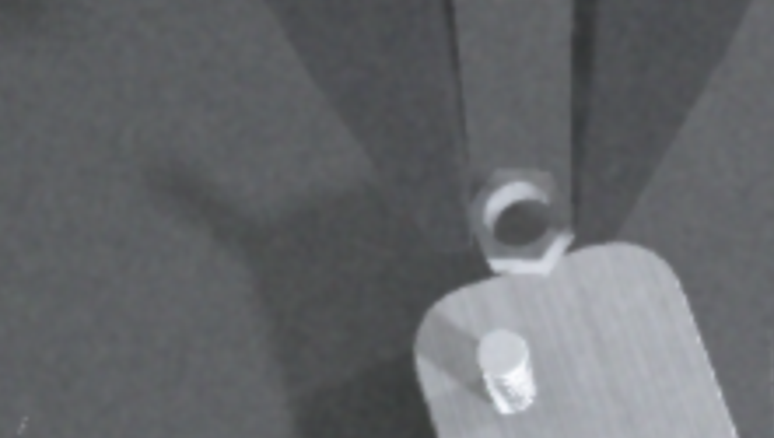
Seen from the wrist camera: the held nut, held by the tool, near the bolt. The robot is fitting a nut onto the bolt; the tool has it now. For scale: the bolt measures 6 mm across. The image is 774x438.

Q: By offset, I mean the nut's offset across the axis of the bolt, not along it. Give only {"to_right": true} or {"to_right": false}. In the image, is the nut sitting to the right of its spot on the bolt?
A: {"to_right": true}
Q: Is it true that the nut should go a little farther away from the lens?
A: No
